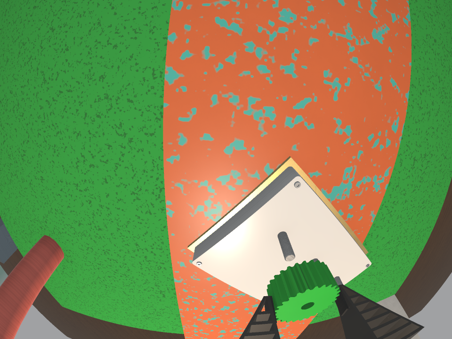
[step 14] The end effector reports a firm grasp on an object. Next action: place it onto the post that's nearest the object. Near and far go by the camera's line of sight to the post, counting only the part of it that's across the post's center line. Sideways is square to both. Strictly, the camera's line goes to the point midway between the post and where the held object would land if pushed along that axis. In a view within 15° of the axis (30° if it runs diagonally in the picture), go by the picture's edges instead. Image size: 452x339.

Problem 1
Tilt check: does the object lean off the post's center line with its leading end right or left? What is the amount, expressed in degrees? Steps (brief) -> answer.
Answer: Leading end at [298, 281]
10 mm back along its center line: [303, 294]
If it were straight, that would be at [302, 294]
The difference has a component of 0.8 px right
At about 1.66 px/mm, that's 0.8 / 1.66 = 0.5 mm
Its rear end leans asin(0.5 / 10) = 3° that way, so its leading end points left
So: 3° left
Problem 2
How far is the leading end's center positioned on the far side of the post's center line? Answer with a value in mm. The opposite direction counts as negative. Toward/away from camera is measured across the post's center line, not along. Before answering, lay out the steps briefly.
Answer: Leading end at [298, 281], post at [290, 258]
Gap along the axis ≈ 22.8 mm
Pushed straight on, it lands at [290, 257]
Its miss has a component of 0.7 px to the near side
Scale that way ≈ 0.87 px/mm
Offset = 0.7 / 0.87 = 0.8 mm
So: -0.8
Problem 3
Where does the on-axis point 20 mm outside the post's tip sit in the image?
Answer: [297, 279]
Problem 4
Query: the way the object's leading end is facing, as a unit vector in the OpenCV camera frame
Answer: [-0.06, -0.38, 0.93]
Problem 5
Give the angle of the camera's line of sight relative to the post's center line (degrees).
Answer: 50
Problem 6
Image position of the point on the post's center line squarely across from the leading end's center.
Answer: [298, 282]
